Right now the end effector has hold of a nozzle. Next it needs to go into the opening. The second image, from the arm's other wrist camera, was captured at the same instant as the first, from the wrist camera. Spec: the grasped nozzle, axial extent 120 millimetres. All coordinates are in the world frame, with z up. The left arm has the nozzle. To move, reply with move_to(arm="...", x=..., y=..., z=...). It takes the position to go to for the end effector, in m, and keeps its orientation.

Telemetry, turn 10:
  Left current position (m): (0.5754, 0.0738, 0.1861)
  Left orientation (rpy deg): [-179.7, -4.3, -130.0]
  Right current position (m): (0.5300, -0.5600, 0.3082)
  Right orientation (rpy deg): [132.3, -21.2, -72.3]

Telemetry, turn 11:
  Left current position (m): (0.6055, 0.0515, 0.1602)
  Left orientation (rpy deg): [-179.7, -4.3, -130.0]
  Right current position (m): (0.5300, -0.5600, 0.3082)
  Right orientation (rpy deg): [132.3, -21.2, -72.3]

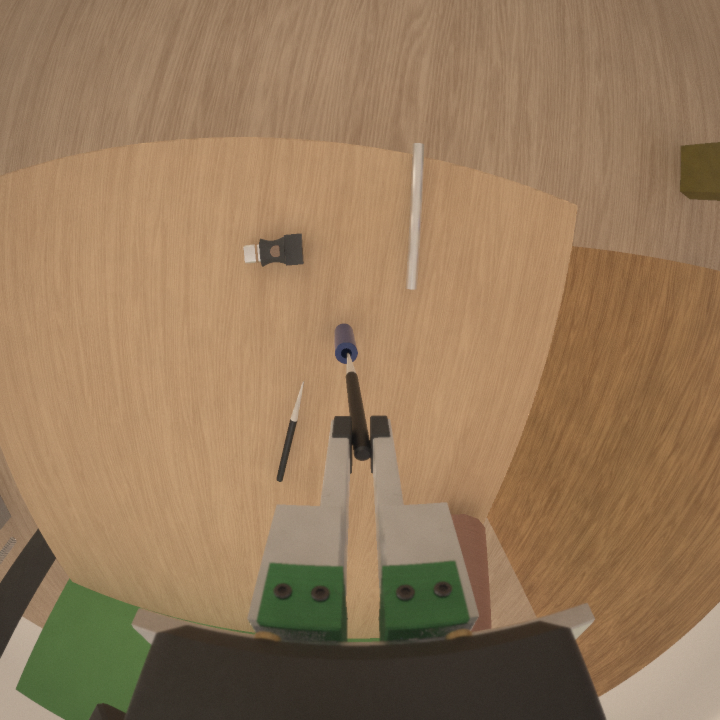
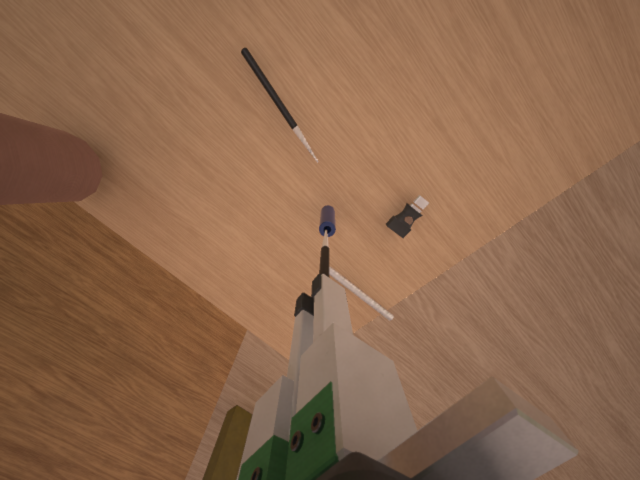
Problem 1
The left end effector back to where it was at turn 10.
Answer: move_to(arm="left", x=0.5754, y=0.0738, z=0.1861)
